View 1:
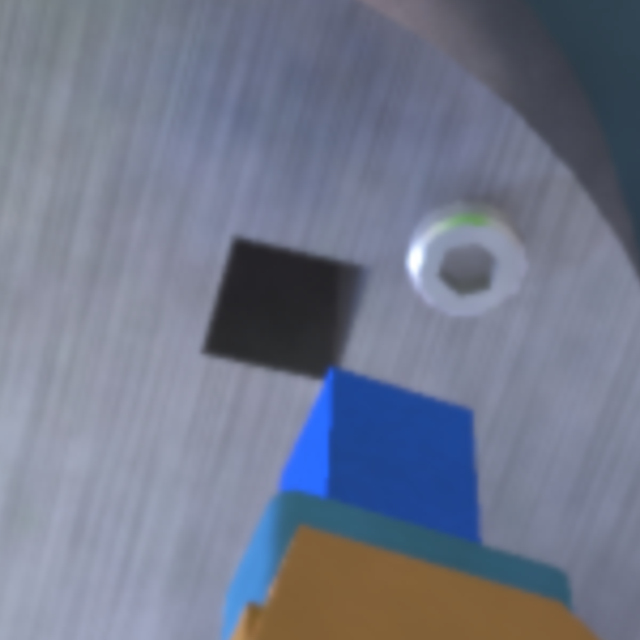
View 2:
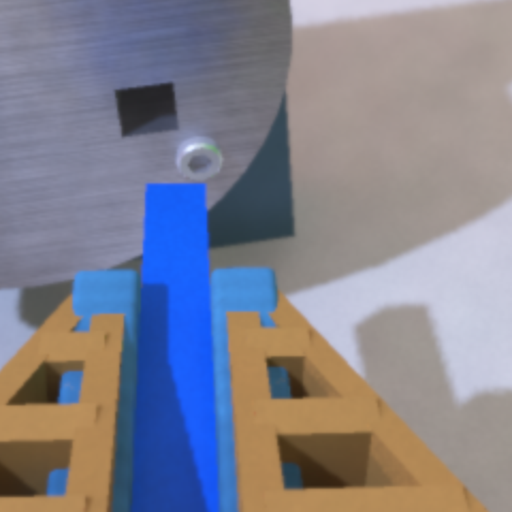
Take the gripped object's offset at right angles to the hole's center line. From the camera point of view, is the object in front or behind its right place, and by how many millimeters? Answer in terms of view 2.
Behind, 4 mm
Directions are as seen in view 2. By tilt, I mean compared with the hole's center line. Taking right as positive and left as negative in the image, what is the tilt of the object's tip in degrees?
4°
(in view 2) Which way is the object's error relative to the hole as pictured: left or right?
Right
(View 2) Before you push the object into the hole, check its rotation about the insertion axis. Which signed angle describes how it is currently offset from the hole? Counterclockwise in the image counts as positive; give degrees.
-6°
